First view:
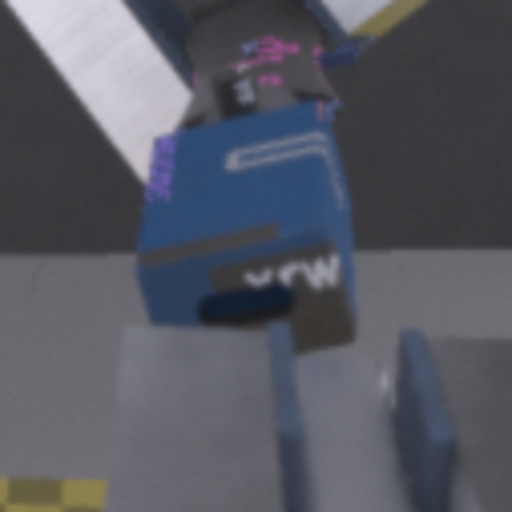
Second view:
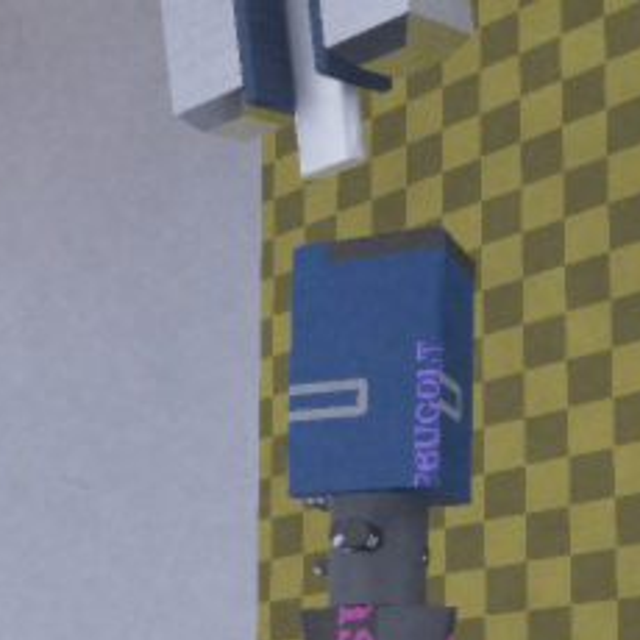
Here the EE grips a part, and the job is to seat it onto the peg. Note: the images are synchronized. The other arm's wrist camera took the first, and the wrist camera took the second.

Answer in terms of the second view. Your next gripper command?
Swing the part's tail end 7.5 deg right and 7.3 deg away from the camera, pivoting on its leading end. Roll it 16.8 deg counterclockwise, as seen from its tail end. Shift the part 3.9 mm left and 4.9 mm away from the camera. Then push it straight on.
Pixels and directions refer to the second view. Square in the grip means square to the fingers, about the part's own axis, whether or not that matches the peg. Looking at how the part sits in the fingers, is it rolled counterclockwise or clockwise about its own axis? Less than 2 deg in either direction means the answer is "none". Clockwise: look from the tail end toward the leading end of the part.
counterclockwise
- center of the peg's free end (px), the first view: [333, 375]
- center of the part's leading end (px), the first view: [246, 305]
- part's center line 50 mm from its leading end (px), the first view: [256, 55]
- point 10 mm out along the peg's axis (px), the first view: [325, 329]
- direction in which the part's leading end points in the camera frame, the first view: [-0.06, 0.43, -0.90]
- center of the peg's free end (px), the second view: [333, 169]
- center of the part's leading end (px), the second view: [384, 253]
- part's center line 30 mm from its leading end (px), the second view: [377, 569]
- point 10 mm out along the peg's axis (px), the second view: [345, 271]
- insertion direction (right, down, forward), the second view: [-0.12, -0.99, -0.05]
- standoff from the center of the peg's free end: 9.9 mm
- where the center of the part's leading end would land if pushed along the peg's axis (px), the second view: [372, 148]
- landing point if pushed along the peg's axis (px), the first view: [249, 350]
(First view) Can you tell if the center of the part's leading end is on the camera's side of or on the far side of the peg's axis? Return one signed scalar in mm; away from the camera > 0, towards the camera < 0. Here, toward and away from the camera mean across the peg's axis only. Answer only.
-2.5
